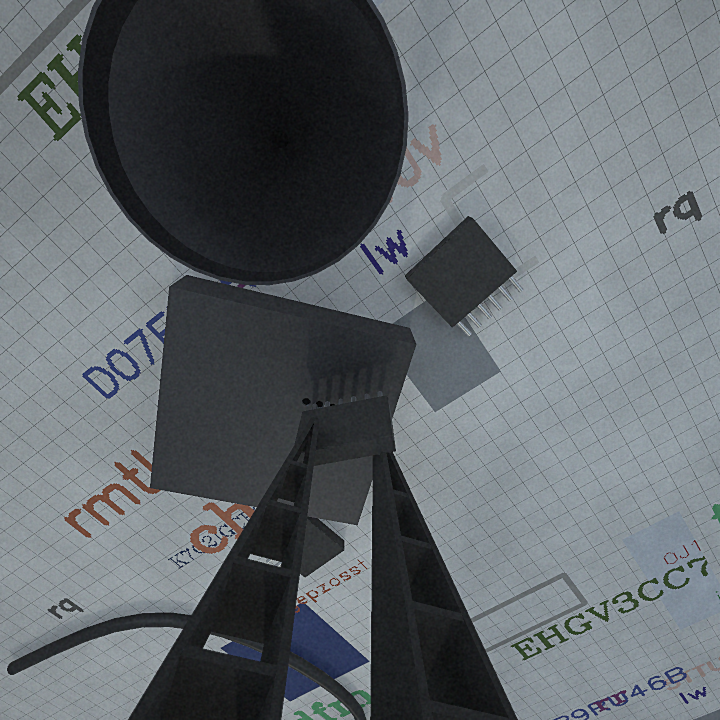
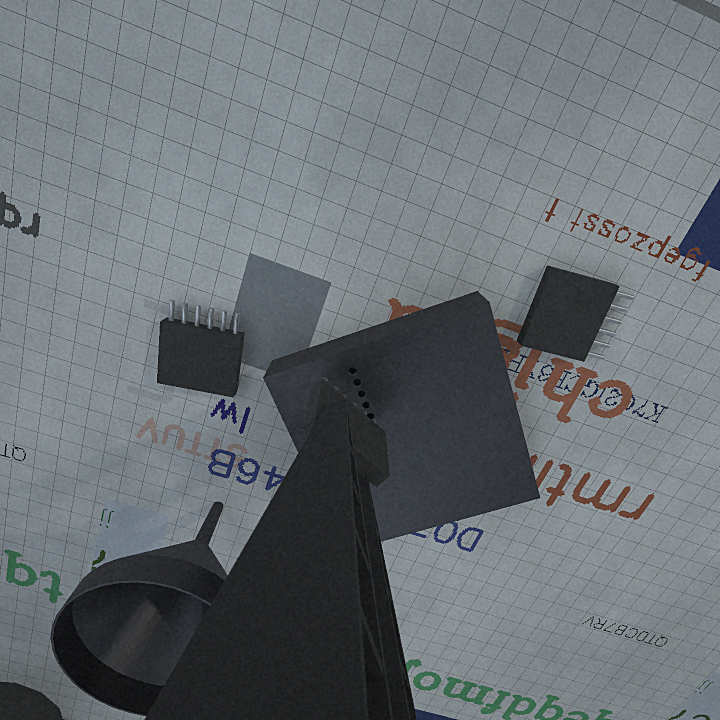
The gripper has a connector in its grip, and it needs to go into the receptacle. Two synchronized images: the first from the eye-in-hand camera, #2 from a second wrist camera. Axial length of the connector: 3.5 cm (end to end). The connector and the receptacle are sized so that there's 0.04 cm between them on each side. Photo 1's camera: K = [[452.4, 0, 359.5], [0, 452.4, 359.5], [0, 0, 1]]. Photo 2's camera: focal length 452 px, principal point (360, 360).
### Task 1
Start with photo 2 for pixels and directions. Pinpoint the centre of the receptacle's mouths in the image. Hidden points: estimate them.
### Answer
(363, 400)

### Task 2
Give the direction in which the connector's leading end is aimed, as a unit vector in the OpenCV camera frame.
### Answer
[0.00, -0.38, 0.92]

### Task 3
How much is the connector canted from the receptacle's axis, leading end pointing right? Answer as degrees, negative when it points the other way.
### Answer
-0.5

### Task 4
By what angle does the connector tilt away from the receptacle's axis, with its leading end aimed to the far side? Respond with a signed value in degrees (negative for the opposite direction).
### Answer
-1.5

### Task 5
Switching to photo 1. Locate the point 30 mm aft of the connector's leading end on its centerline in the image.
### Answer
(344, 443)

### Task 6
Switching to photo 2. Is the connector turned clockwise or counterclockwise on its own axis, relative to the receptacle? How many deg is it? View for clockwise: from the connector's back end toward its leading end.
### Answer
Counterclockwise, 26.6°

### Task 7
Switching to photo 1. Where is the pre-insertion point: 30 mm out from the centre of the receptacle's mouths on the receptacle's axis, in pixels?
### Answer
(337, 454)

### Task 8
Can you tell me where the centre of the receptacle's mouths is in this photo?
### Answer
(338, 408)

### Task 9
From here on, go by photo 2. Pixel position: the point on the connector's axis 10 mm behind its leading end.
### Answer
(348, 413)

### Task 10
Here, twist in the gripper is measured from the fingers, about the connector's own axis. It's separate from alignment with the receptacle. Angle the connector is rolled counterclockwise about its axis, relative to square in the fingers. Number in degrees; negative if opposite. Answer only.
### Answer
31.5

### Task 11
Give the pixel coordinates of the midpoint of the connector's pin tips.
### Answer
(349, 400)

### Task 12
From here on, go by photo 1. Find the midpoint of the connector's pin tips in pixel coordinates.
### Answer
(347, 399)

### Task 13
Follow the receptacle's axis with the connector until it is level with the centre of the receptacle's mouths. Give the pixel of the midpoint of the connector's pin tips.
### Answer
(347, 398)

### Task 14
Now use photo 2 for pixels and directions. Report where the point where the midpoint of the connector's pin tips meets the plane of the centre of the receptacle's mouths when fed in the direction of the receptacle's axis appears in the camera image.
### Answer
(349, 399)

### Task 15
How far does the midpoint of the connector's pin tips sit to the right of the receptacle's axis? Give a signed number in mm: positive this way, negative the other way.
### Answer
-5.4

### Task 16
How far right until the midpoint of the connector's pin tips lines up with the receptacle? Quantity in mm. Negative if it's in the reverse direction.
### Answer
5.4

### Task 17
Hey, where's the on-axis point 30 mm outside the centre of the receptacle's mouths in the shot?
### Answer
(363, 441)

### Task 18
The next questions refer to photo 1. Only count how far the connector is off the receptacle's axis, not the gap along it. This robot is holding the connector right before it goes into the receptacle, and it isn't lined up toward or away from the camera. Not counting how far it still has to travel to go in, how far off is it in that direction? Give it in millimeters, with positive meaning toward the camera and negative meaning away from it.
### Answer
+4.4 mm

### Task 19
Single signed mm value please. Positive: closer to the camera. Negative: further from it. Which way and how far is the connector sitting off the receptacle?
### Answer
4.4
